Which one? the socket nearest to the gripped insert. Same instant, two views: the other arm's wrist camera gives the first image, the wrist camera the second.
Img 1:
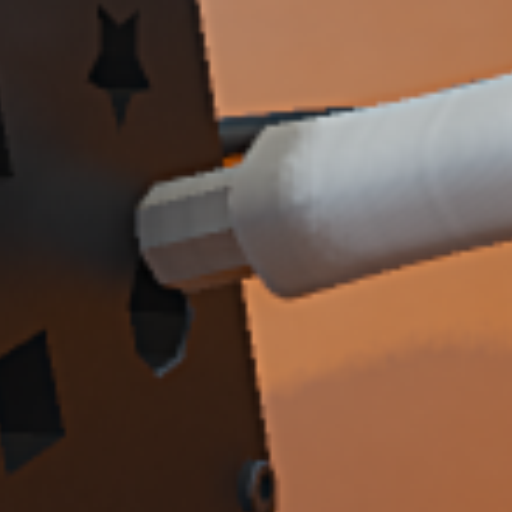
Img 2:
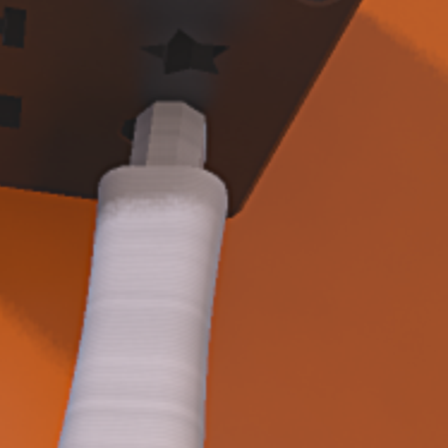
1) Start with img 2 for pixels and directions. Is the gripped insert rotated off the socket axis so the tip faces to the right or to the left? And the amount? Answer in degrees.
Right, 1°

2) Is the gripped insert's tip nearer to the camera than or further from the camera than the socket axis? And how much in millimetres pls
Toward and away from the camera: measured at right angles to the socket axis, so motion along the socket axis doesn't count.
Nearer, 6 mm

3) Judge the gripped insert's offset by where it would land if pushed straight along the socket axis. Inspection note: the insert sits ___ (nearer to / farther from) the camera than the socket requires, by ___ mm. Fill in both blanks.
Nearer to, 6 mm

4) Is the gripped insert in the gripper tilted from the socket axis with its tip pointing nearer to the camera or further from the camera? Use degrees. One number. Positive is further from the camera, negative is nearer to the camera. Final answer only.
15

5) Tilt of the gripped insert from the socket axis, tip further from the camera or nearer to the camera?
Further

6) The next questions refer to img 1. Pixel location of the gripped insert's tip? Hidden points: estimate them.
(168, 240)

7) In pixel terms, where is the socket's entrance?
(161, 309)

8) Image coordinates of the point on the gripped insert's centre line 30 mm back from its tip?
(481, 165)

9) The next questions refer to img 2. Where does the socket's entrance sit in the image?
(159, 134)

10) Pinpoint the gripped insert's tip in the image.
(172, 124)

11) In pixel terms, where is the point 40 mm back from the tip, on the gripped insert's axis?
(136, 415)

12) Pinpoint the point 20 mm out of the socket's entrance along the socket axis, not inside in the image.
(142, 283)

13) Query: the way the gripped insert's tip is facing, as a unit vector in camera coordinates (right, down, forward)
[0.12, -0.83, 0.54]

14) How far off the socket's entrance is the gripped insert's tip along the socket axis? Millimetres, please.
1 mm

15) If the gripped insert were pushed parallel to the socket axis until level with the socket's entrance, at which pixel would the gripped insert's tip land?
(173, 115)

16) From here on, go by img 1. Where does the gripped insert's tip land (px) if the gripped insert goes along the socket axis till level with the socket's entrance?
(154, 239)
